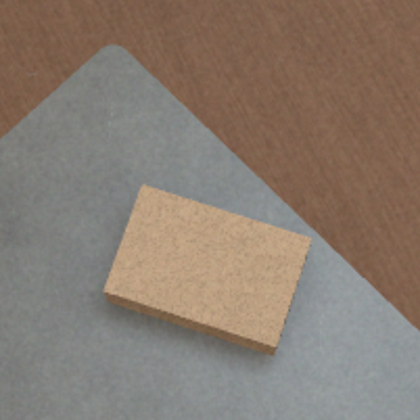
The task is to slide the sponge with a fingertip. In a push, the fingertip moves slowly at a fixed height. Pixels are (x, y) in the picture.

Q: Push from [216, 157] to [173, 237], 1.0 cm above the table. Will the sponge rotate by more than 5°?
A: Yes
